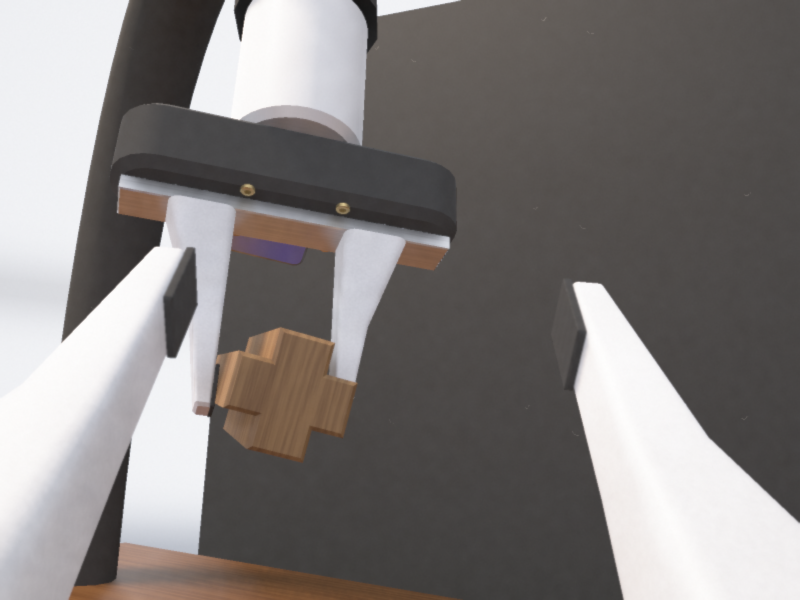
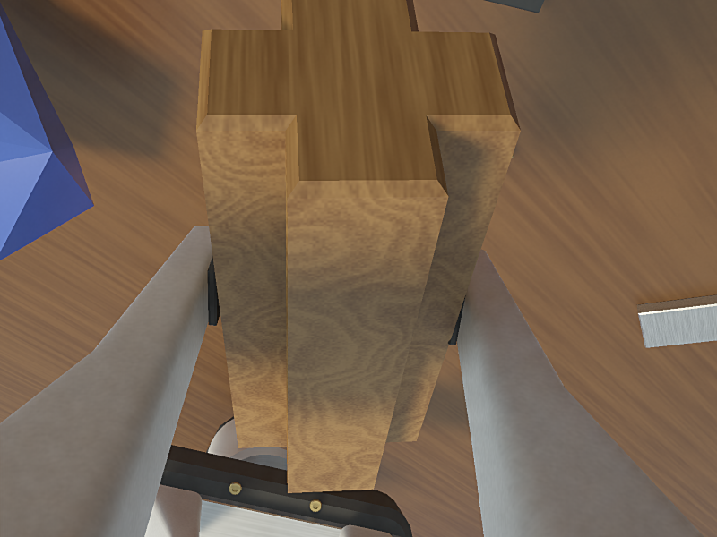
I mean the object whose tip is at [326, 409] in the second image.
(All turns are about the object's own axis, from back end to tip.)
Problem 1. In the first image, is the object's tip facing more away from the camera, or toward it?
toward
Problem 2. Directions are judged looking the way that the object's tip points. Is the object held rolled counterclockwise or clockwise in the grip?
counterclockwise
